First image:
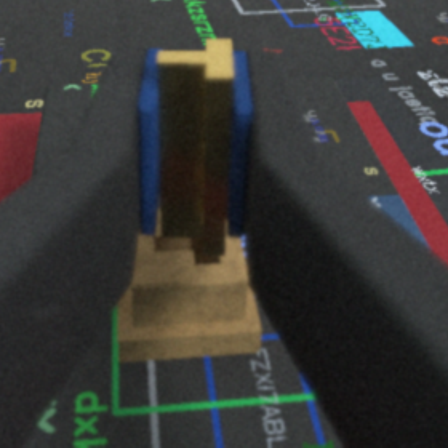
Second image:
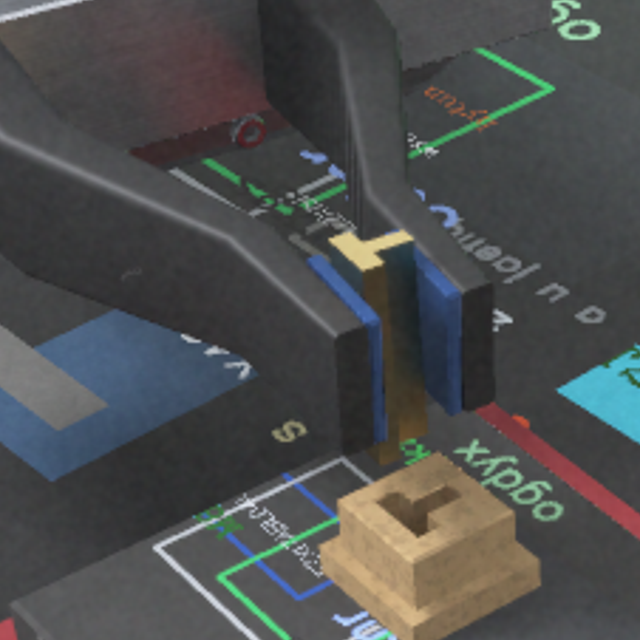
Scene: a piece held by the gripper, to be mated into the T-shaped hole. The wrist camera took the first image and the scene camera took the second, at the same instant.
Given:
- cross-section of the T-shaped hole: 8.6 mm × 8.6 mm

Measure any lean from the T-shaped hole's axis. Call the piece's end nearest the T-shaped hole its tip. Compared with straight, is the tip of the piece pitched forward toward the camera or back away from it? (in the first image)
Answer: The tip is pitched back away from the camera.
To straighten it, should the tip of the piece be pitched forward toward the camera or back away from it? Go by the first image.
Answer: The tip should be pitched forward toward the camera.
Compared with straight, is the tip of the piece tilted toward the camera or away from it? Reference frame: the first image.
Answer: The tip is tilted 3° away from the camera.
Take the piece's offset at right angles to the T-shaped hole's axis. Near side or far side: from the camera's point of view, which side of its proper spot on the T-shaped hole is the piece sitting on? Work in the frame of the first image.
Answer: Near side
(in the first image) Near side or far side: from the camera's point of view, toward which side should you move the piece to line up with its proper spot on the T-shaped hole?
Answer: Far side
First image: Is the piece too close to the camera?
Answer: Yes.
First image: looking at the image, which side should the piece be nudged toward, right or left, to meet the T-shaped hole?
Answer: left
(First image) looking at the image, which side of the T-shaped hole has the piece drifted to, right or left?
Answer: right
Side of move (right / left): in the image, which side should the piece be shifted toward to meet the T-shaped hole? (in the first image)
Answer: Left
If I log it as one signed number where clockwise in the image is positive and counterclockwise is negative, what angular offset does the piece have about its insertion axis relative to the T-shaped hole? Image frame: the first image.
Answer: 7°
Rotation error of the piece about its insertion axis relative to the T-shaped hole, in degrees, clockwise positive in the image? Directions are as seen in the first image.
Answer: +7
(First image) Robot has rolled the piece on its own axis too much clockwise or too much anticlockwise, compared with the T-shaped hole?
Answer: clockwise
